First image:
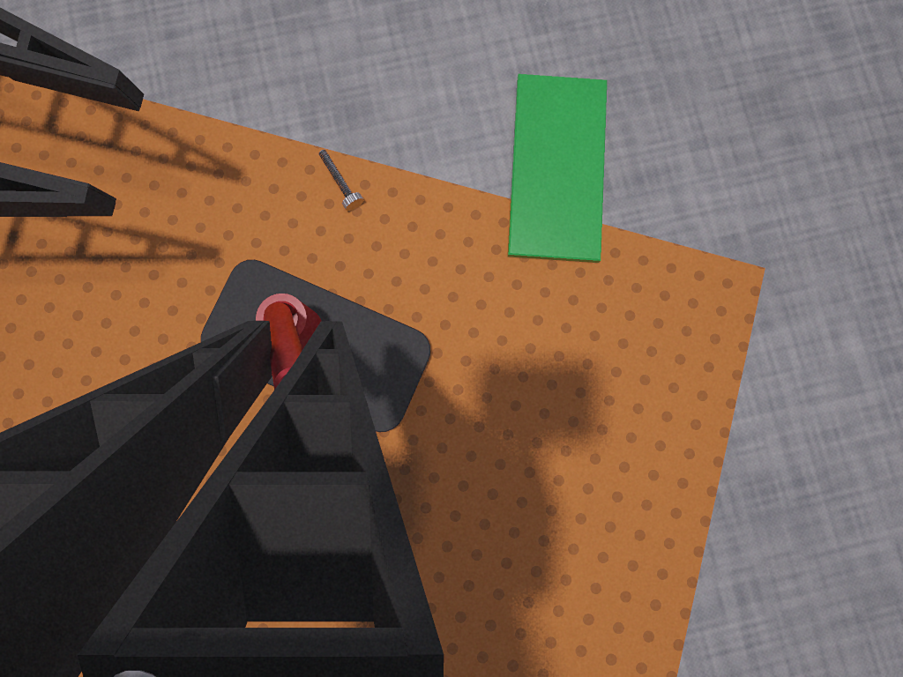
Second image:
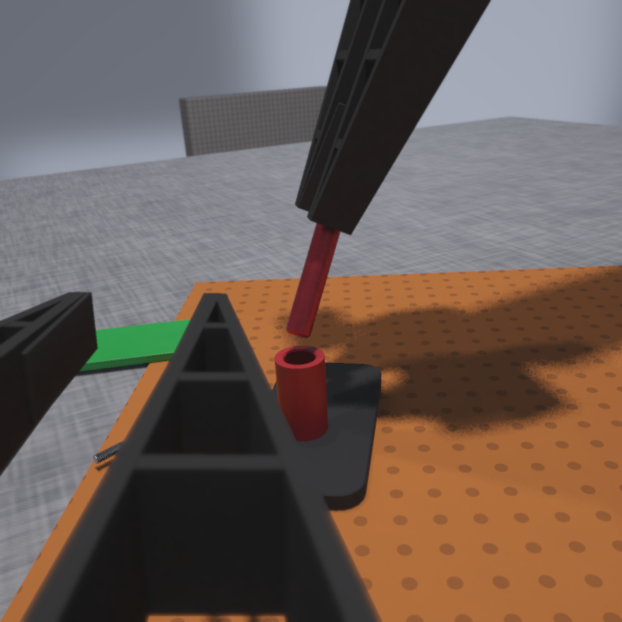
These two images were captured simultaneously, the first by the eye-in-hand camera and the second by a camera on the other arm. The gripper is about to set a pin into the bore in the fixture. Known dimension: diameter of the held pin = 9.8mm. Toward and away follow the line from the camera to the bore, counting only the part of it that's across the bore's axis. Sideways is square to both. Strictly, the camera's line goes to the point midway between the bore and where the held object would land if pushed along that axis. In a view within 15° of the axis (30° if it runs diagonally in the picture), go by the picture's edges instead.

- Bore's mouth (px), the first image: [281, 318]
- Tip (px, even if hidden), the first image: [277, 314]
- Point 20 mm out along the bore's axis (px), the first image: [265, 309]
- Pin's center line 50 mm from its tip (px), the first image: [288, 361]
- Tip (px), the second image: [297, 335]
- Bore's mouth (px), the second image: [299, 356]
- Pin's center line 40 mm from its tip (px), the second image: [326, 234]
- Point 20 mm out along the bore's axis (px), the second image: [296, 308]
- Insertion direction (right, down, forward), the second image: [0.05, 0.92, 0.39]
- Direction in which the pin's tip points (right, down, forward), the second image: [-0.28, 0.96, -0.03]
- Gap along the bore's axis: 0.009 m
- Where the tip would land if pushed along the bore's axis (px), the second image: [298, 355]
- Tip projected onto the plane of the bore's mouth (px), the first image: [283, 317]

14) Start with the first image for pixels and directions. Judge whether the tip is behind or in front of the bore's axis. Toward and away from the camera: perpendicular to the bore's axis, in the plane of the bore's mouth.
In front

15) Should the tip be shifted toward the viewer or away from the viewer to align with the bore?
Away

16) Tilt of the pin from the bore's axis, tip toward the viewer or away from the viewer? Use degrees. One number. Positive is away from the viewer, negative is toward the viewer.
29

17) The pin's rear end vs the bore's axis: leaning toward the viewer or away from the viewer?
Toward

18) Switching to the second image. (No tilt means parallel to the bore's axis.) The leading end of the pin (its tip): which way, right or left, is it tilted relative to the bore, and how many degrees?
Left, 20°

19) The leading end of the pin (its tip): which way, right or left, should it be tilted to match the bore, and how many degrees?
Right, 20°
